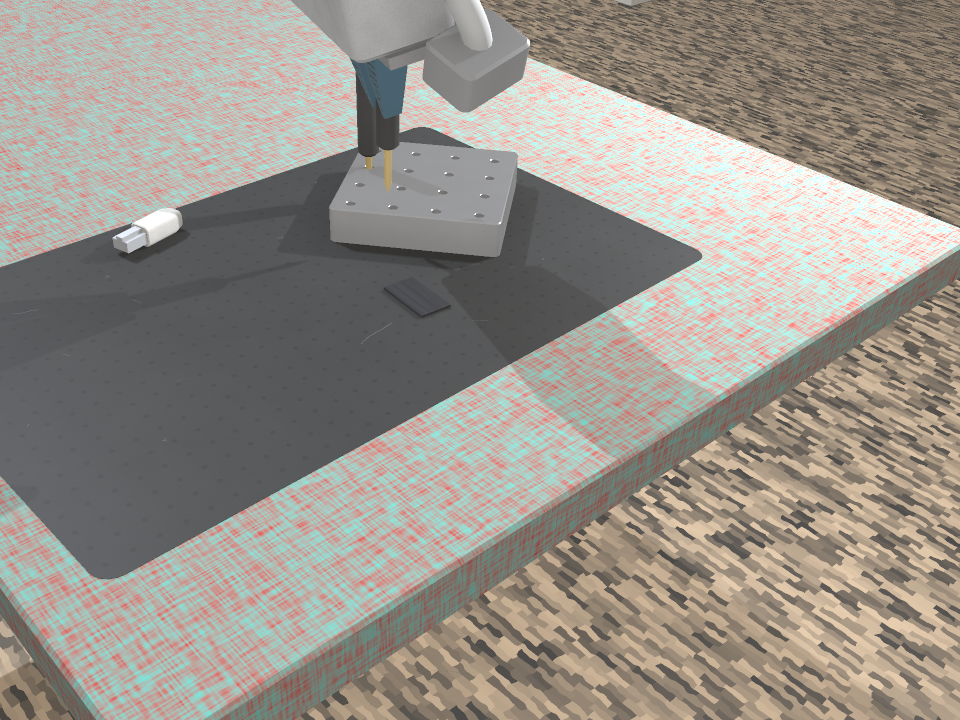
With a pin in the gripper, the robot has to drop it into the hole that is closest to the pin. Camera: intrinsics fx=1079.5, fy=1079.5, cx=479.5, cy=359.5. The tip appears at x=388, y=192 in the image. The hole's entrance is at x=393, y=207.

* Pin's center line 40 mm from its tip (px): x=387, y=128
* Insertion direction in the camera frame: [-0.04, 0.82, 0.57]
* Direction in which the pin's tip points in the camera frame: [-0.05, 0.78, 0.62]
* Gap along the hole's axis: 11 mm
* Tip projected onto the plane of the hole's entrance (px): x=388, y=209
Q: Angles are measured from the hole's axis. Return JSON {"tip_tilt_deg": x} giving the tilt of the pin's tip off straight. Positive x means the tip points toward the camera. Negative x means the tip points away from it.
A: {"tip_tilt_deg": -4}
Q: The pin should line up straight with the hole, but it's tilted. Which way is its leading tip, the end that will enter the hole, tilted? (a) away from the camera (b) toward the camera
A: a
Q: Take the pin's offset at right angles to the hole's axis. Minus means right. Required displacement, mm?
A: -3 mm
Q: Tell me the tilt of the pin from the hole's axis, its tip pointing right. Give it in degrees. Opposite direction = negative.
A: 0
